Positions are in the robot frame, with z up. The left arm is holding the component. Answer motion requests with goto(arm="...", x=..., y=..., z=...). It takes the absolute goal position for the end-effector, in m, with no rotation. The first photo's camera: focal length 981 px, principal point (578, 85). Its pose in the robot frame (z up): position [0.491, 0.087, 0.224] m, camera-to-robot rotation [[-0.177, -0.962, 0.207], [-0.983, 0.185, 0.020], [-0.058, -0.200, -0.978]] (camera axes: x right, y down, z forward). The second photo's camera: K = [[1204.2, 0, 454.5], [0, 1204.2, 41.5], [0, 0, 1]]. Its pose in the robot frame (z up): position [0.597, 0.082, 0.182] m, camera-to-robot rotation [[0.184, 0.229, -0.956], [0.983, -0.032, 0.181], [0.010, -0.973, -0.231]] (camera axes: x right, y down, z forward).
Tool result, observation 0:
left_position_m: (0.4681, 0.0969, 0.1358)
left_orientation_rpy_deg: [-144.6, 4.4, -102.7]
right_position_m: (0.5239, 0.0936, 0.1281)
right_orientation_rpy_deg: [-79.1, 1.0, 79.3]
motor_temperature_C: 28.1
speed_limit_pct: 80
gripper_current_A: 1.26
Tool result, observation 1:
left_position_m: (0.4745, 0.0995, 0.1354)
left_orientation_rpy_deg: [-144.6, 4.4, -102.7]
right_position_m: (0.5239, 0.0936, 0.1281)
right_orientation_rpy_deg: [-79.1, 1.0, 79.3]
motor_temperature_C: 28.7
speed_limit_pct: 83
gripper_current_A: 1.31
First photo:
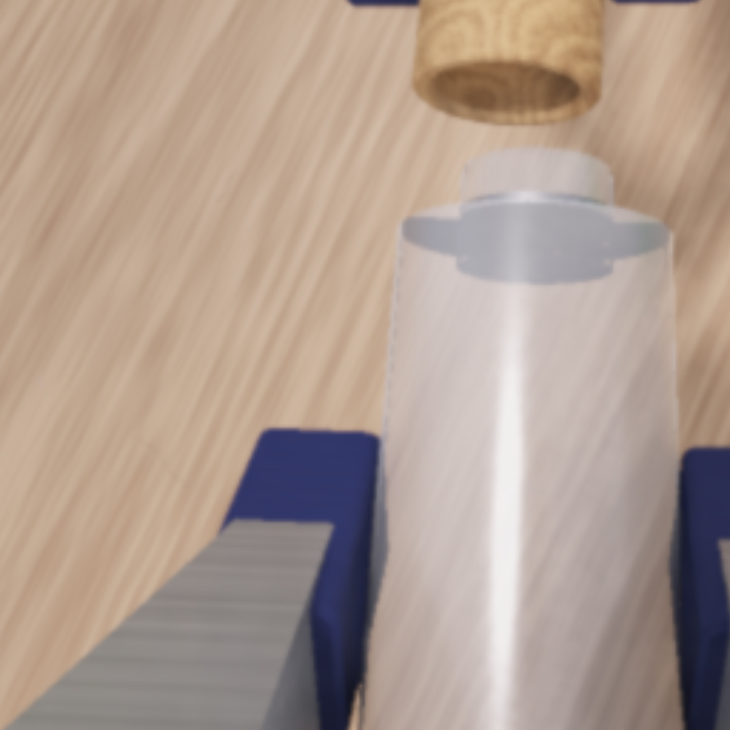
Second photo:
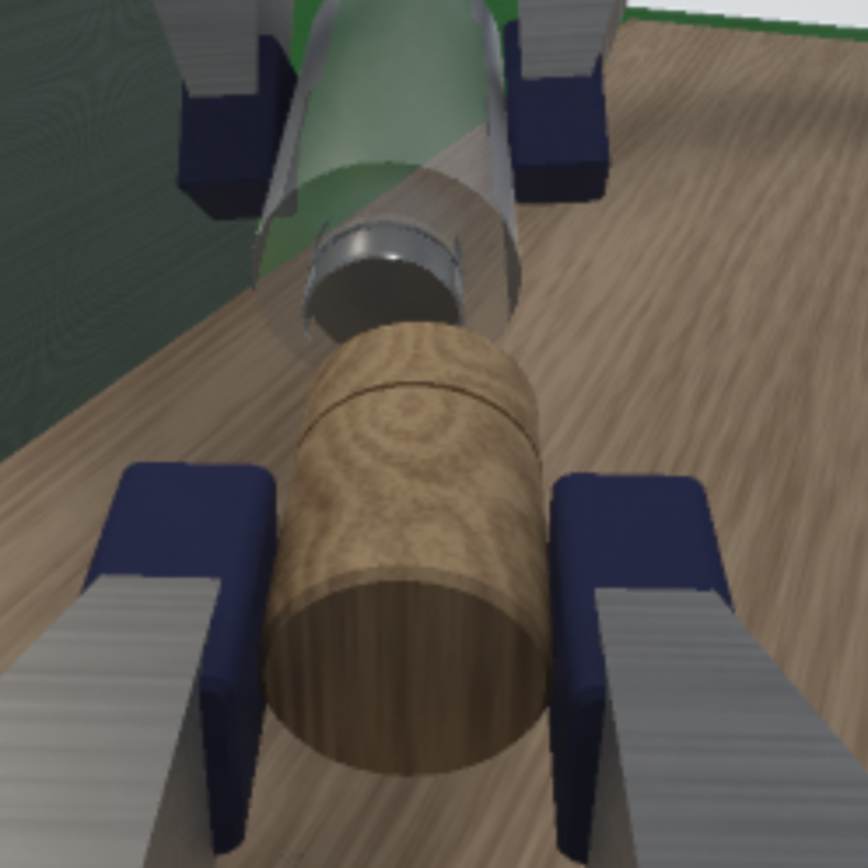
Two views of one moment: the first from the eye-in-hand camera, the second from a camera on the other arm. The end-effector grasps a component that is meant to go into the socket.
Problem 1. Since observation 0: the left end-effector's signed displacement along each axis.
(0.0064, 0.0026, -0.0004)

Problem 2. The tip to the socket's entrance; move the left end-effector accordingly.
goto(arm="left", x=0.4829, y=0.1015, z=0.1314)

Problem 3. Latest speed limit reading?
83%
